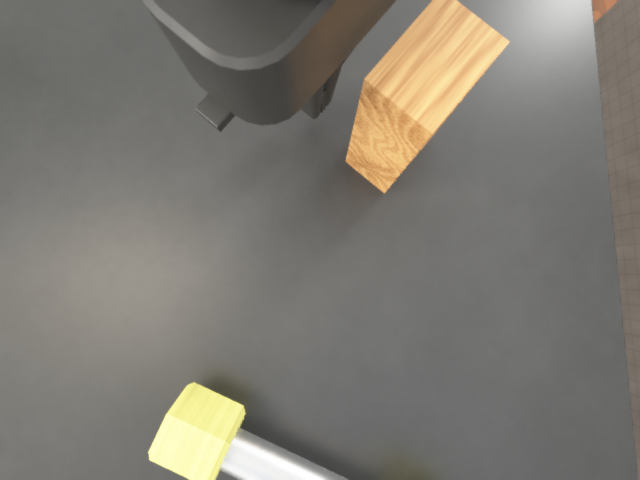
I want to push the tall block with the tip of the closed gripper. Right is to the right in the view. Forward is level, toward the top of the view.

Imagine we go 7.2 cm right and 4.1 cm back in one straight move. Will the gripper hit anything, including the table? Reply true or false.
true
